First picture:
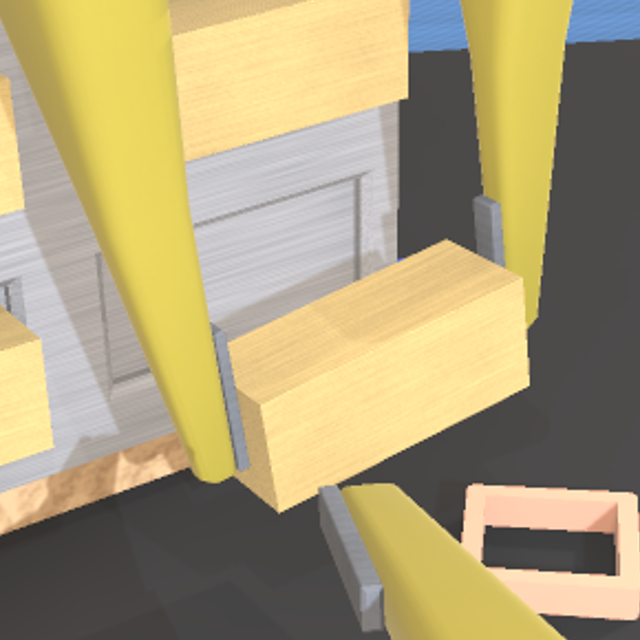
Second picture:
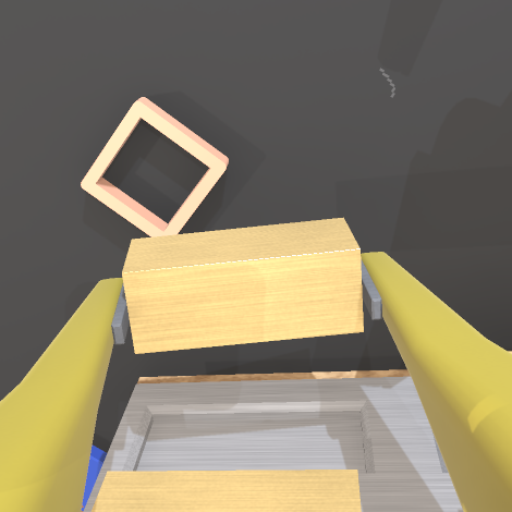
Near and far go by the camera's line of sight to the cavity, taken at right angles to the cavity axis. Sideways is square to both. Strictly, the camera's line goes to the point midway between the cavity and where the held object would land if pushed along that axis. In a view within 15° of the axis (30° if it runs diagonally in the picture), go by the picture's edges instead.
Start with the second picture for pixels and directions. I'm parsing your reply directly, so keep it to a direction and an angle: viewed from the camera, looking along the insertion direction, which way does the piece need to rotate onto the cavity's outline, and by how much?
clockwise 7°
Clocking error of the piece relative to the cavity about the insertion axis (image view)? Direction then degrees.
CCW 7 deg
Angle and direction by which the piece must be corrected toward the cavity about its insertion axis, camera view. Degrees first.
7° clockwise
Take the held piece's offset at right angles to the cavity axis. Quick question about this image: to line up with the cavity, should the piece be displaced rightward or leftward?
It should be displaced leftward.
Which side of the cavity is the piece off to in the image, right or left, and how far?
Right, 2.3 mm
